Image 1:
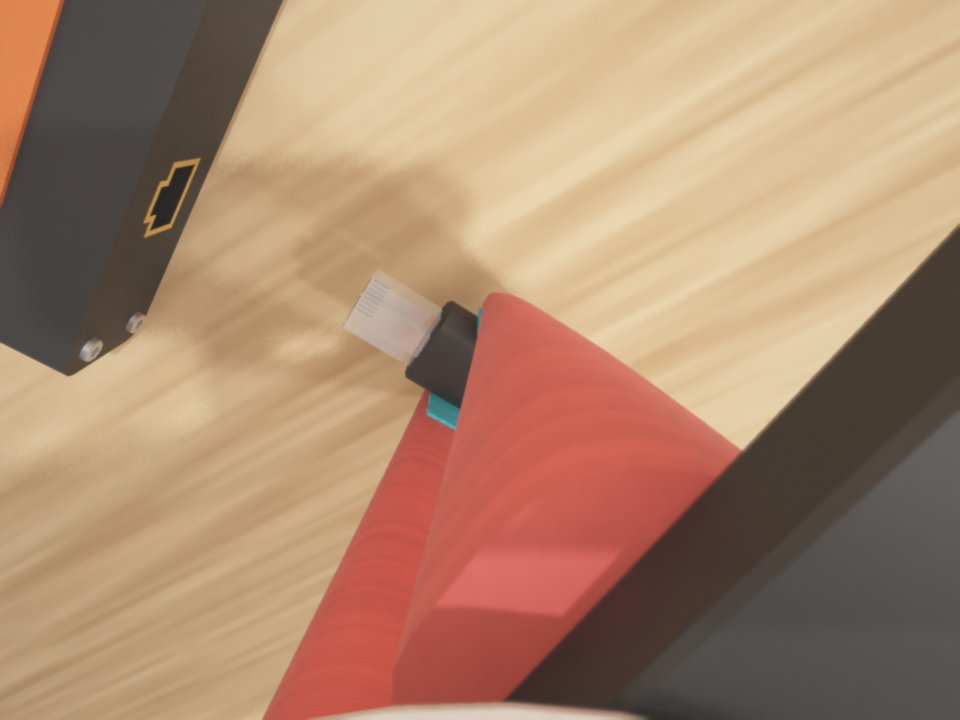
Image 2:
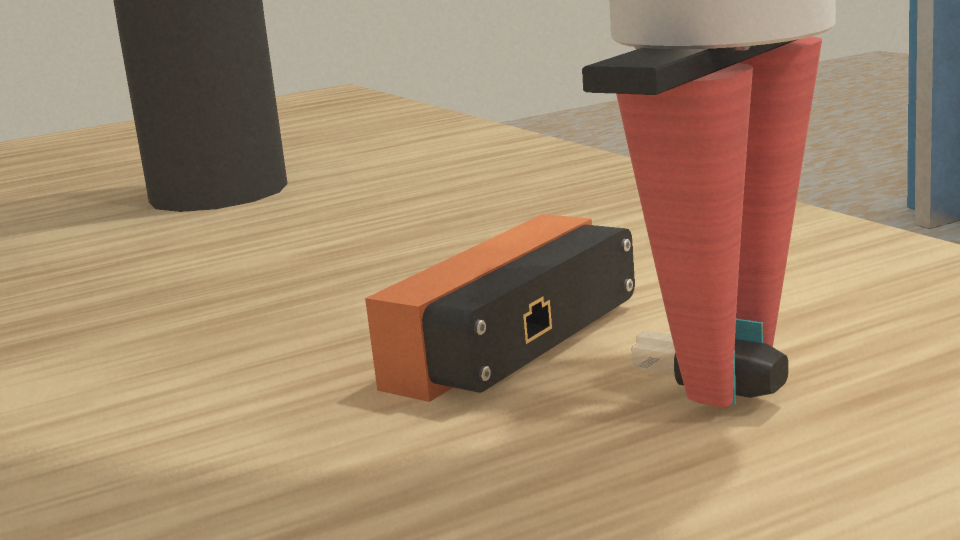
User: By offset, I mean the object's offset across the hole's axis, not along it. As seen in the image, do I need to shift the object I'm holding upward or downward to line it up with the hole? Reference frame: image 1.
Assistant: downward
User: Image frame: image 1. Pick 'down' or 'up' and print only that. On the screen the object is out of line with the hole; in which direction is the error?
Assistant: up
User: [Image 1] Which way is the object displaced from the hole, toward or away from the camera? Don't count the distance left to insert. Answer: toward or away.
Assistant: away
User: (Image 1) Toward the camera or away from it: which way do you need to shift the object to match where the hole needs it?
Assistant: Toward
